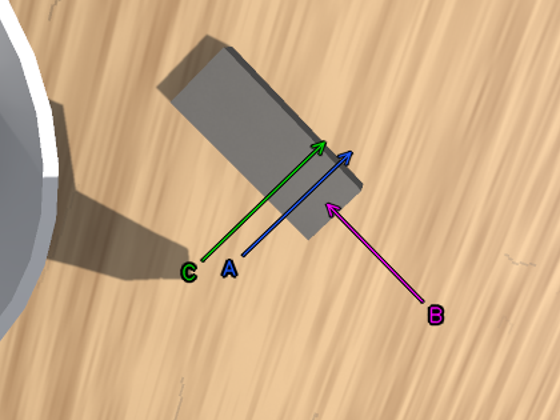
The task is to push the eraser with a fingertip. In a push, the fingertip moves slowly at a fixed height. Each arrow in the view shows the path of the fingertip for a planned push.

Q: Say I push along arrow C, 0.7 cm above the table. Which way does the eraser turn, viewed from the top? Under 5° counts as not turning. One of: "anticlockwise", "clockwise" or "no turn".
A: anticlockwise
